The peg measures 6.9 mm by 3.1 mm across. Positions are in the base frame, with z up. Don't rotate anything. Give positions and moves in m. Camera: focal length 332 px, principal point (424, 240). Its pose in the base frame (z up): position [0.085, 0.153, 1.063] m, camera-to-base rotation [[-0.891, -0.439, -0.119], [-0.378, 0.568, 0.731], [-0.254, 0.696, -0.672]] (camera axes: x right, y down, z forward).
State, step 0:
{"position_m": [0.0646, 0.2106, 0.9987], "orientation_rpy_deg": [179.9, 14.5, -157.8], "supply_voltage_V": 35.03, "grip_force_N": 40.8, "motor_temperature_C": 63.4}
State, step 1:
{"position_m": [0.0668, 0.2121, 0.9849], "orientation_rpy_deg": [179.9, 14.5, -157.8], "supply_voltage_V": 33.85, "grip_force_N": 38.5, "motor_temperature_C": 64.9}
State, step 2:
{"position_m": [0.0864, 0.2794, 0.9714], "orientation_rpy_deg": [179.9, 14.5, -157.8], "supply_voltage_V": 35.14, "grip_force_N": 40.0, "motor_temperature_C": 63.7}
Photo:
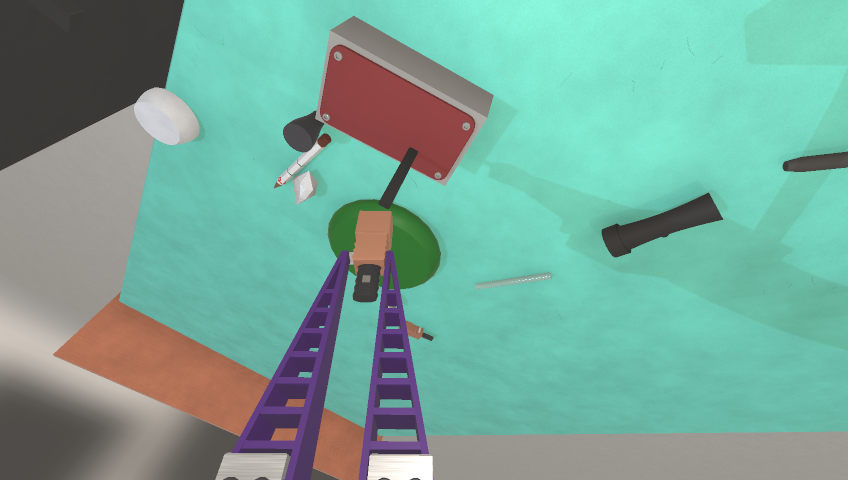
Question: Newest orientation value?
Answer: [179.9, 14.5, -157.8]
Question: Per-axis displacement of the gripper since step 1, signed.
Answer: [0.0196, 0.0673, -0.0135]
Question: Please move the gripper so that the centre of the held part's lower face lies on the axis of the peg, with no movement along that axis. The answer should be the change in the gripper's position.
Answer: [0.0001, 0.0001, 0.0000]
